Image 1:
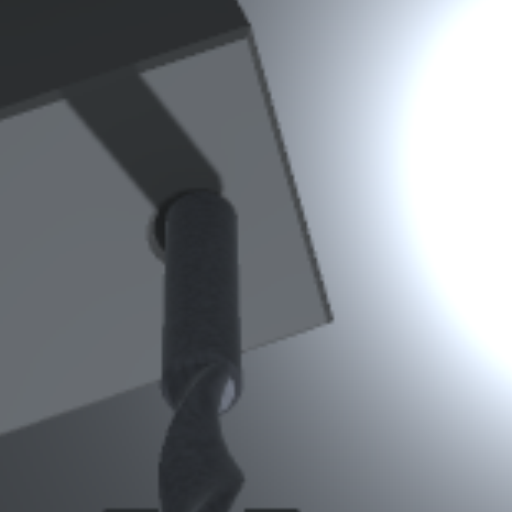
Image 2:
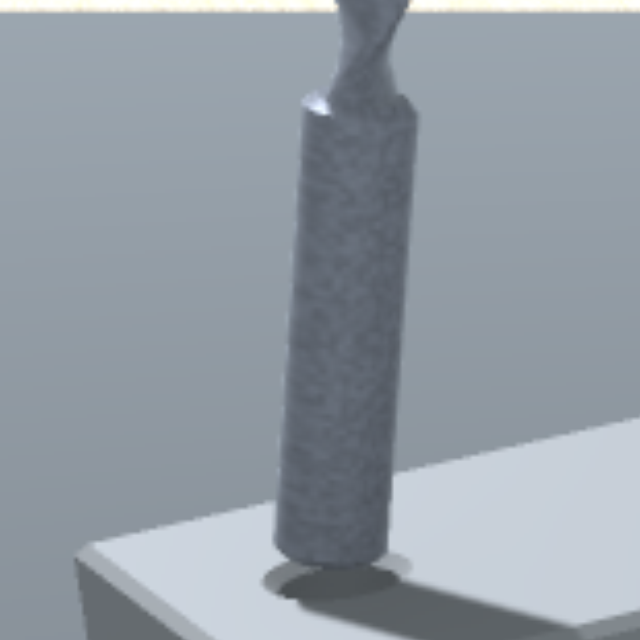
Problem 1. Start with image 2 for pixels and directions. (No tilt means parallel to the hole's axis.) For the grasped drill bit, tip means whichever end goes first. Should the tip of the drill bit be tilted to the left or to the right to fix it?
The tip should be tilted to the right.
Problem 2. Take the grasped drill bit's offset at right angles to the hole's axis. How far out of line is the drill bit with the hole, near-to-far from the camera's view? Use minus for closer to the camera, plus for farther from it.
-2.3 mm
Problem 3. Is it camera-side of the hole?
Yes.
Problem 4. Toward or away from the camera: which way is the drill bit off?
Toward the camera
